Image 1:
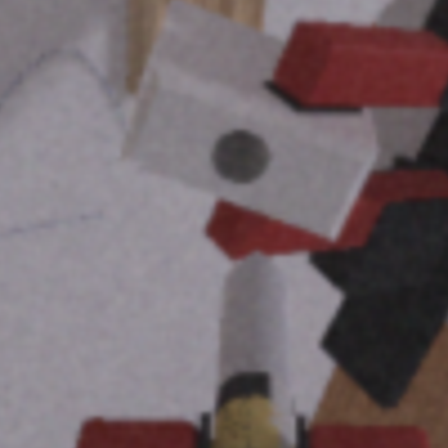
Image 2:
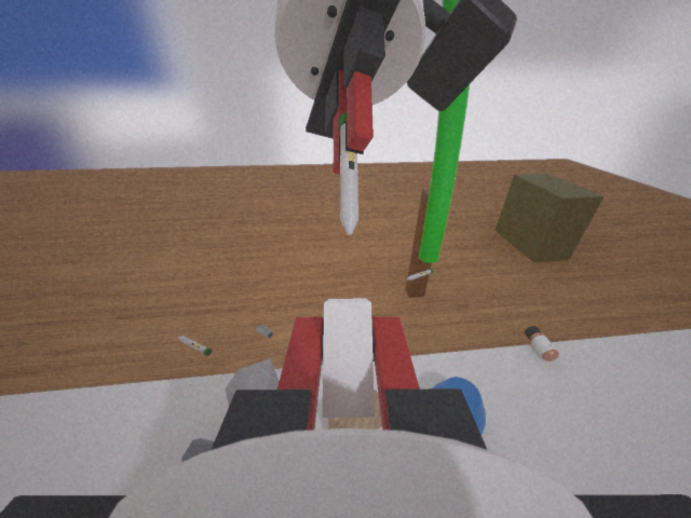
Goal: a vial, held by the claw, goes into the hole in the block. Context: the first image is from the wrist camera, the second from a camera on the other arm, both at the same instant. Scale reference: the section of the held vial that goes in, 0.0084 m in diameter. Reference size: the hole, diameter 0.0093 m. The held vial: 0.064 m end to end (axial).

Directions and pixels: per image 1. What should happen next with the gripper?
Shift the vial 3 mm to the left. Then push it straight in.
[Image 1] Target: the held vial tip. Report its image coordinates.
(256, 258)
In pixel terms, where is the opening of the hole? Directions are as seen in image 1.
(240, 157)
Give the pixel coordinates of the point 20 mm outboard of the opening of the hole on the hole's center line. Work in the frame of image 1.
(237, 215)
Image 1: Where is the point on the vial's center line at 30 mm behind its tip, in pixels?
(254, 394)
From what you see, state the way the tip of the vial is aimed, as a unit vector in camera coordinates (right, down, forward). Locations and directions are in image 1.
[0.04, -0.43, 0.90]
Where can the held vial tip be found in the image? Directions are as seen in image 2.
(349, 234)
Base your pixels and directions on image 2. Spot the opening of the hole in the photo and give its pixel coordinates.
(348, 305)
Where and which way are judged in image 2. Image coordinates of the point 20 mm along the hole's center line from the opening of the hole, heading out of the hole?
(347, 260)
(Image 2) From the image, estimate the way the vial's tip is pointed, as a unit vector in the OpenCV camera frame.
[0.00, 0.96, -0.29]
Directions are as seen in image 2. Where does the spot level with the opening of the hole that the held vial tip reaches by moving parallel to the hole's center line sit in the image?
(350, 304)
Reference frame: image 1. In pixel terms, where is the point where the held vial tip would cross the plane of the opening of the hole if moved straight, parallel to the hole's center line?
(258, 158)
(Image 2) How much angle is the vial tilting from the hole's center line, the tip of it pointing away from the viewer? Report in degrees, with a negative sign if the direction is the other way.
0.0
